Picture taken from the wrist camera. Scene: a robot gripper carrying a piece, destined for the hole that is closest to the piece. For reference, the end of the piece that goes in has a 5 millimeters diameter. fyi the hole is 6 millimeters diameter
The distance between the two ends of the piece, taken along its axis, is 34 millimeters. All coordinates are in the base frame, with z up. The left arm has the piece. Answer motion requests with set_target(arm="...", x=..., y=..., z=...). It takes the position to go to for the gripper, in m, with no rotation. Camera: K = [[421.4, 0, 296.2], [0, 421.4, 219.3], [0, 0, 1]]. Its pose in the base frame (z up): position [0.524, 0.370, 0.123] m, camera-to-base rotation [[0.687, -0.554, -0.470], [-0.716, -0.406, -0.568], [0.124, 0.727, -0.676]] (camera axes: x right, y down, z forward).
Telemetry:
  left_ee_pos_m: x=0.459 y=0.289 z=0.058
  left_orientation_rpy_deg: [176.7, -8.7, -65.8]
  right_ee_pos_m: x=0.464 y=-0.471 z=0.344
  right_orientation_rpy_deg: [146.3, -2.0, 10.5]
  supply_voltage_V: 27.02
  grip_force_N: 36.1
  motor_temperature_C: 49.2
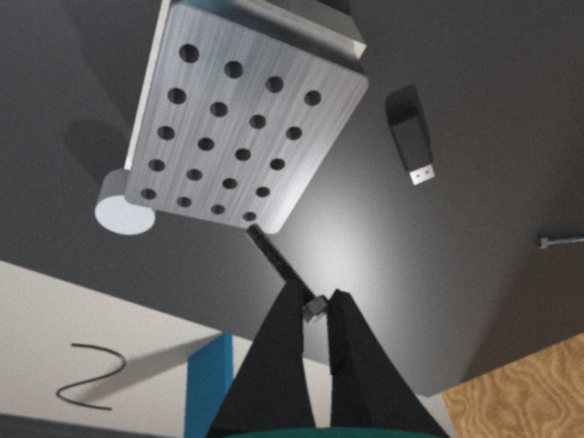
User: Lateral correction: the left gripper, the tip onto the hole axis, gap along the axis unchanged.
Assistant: set_target(arm="left", x=0.459, y=0.290, z=0.058)
